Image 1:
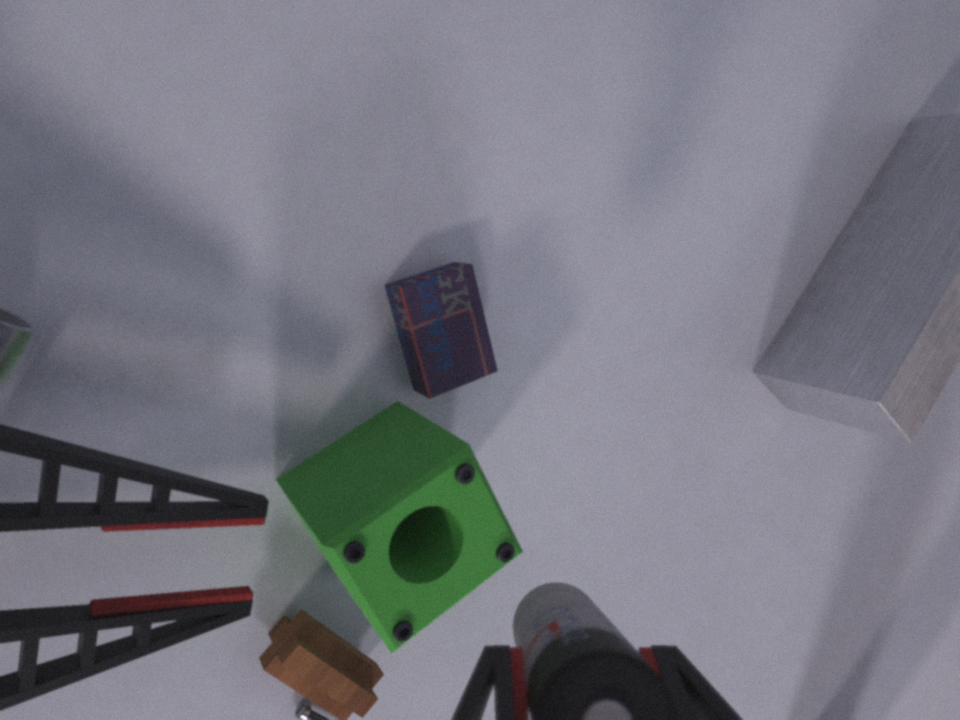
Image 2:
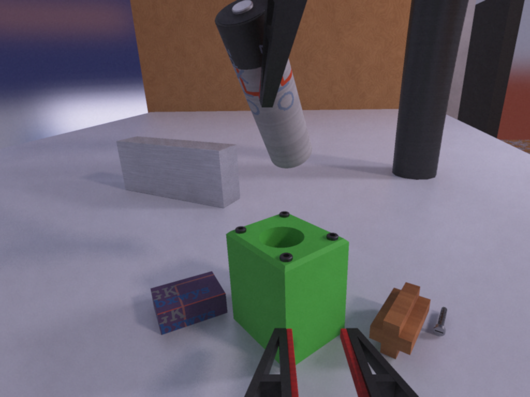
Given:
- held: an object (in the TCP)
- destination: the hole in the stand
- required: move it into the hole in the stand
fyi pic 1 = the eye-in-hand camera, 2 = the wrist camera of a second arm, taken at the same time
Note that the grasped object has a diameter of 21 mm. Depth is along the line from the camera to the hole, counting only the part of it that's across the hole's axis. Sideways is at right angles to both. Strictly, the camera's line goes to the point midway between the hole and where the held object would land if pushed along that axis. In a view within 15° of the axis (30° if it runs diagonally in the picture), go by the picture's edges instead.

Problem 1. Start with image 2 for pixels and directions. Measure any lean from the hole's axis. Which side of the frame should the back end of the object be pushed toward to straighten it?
Right
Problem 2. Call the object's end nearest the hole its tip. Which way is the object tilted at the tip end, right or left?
Right
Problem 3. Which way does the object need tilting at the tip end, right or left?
Left
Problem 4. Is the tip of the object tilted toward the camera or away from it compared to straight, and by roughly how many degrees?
Away from the camera, 31°
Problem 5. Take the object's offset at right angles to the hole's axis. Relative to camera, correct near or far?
Near
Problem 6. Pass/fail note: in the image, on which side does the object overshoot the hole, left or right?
Right
